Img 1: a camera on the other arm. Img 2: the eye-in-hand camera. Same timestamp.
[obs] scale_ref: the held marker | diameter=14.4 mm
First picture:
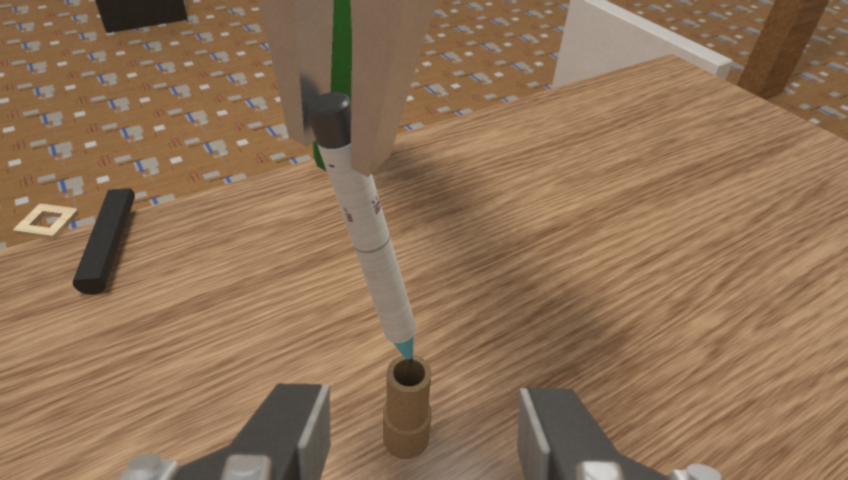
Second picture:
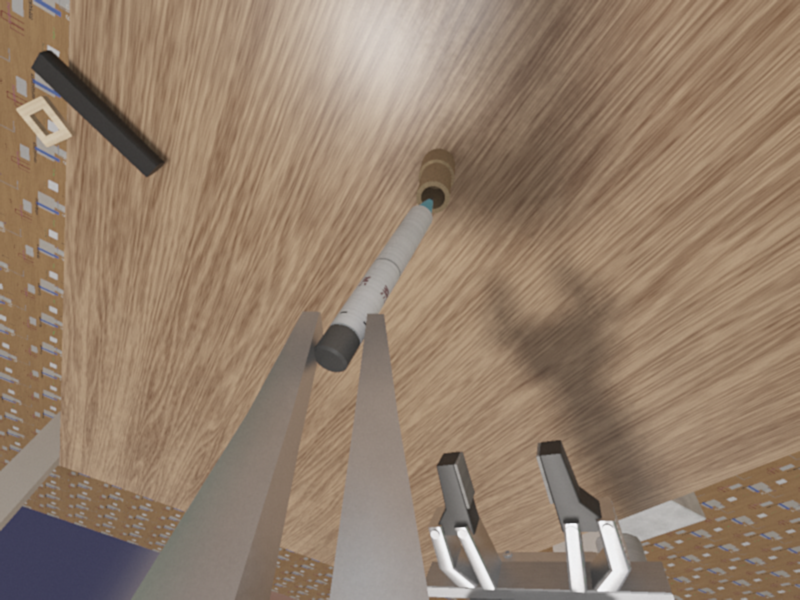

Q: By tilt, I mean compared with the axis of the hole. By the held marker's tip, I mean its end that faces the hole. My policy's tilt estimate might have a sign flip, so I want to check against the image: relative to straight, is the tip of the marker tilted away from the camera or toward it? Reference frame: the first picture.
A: The tip is tilted toward the camera.
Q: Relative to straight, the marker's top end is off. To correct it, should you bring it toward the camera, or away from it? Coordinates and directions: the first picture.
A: toward
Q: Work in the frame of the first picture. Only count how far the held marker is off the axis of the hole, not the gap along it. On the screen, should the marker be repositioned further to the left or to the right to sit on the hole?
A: It should be repositioned further to the left.
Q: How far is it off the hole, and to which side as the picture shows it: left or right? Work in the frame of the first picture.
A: 0.8 mm to the right
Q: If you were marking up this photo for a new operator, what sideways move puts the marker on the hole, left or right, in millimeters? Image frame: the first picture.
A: Left, 0.8 mm
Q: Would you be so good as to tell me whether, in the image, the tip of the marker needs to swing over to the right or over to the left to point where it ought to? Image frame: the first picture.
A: It needs to swing 13.0° over to the left.
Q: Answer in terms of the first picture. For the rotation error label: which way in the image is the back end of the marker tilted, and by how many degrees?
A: Left, 13.0°
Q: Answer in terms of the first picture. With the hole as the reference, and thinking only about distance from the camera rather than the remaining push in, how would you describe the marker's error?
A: Further from the camera than the target
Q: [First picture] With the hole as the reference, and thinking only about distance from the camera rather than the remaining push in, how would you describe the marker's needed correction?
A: Closer to the camera
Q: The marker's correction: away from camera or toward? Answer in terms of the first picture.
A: Toward the camera.
